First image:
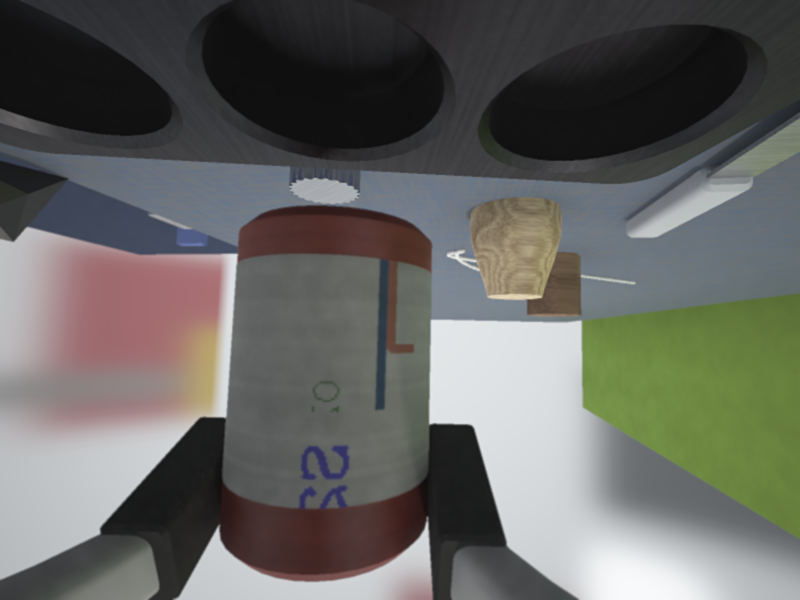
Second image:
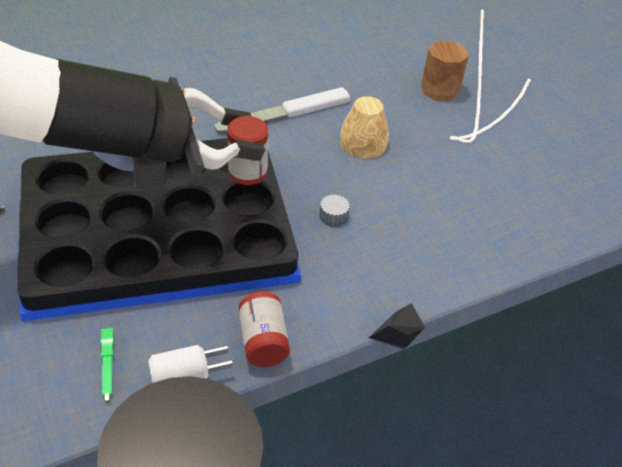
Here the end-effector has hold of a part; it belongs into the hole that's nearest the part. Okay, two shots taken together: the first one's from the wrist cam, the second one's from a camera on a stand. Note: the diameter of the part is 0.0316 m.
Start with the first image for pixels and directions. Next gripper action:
It's lined up and straight, so push it straight in.
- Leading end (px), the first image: [339, 232]
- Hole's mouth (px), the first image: [329, 104]
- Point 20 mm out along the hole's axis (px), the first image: [323, 215]
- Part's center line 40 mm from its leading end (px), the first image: [329, 475]
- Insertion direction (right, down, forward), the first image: [0.03, -1.00, 0.09]
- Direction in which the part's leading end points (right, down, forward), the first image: [0.03, -1.00, 0.09]
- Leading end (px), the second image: [247, 173]
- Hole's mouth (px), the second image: [248, 196]
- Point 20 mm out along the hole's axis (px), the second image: [248, 178]
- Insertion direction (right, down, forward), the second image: [-0.06, 0.69, 0.72]
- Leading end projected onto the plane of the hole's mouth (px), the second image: [247, 193]
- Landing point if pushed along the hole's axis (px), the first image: [345, 104]
